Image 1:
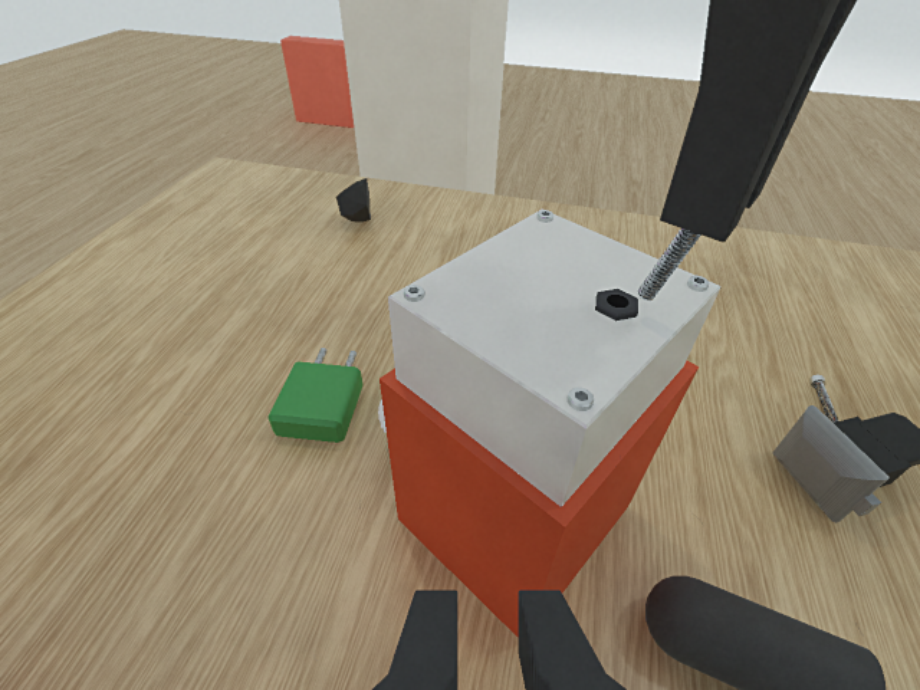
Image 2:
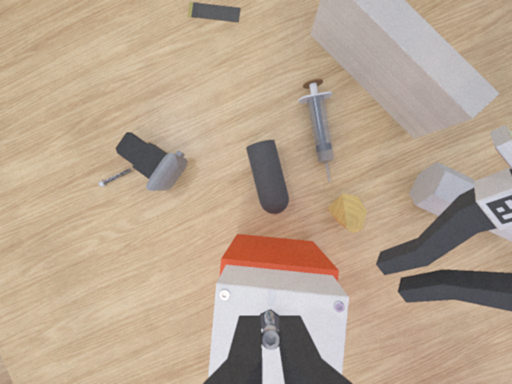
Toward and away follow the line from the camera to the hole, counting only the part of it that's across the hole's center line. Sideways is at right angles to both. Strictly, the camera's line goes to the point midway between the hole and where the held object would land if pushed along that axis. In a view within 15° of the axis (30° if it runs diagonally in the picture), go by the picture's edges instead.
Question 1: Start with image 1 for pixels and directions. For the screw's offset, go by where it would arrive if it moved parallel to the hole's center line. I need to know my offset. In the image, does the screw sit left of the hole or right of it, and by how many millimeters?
Right of it, 6.5 mm

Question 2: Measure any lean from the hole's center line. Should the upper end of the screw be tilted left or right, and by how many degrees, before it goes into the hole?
Left, 13.1 degrees

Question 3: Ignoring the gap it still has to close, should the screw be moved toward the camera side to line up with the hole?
No

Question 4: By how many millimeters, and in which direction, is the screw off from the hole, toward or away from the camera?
1.4 mm toward the camera

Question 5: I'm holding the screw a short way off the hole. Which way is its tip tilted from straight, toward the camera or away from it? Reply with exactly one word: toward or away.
away

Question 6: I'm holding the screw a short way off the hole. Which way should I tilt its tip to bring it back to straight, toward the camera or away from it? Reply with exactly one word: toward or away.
toward

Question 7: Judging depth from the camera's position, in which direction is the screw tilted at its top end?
Toward the camera's position
